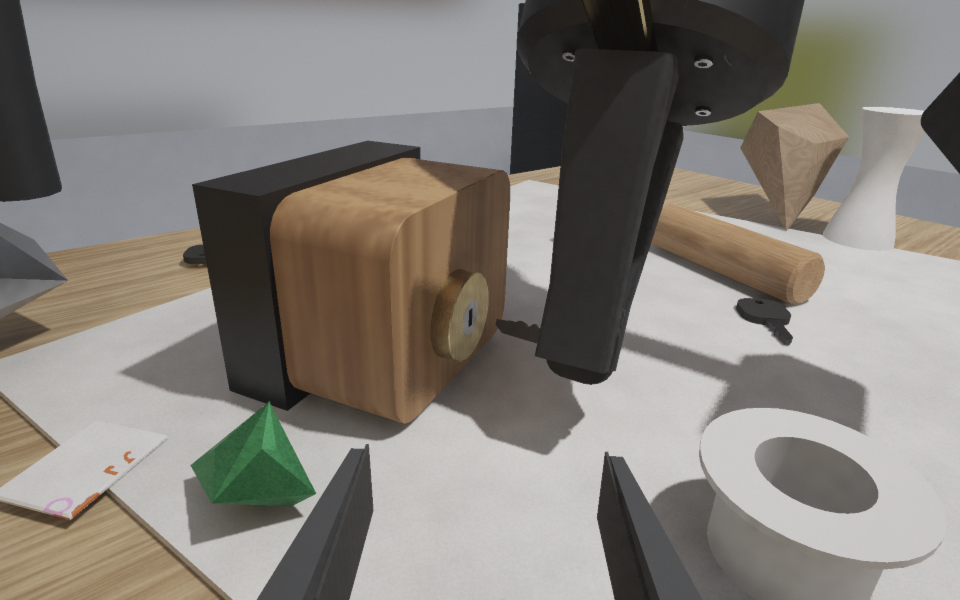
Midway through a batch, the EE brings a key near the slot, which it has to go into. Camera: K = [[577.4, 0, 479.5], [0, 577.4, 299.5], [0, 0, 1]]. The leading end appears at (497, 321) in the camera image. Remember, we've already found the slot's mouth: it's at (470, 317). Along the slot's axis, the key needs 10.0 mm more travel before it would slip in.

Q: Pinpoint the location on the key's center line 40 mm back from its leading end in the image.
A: (614, 355)

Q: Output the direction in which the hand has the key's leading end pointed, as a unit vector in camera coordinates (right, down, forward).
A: [-0.86, -0.24, 0.45]

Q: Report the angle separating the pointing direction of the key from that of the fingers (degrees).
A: 93°

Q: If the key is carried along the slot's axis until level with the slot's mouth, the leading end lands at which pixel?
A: (470, 315)

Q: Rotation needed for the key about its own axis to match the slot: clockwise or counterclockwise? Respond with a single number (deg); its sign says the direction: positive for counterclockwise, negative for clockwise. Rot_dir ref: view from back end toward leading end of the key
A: 28

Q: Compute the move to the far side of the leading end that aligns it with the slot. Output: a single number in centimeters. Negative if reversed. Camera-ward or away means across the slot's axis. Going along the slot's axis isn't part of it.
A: 0.0

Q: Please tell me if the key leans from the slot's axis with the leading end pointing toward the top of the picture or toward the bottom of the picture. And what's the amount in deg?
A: Up, 3°

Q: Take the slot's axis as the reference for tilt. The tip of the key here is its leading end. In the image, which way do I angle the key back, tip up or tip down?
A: Tip down

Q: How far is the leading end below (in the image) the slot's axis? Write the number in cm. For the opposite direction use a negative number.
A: -0.1

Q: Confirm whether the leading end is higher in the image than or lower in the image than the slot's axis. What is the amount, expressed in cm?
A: Higher, 0.1 cm

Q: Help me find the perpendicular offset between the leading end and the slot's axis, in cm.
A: 0.1 cm
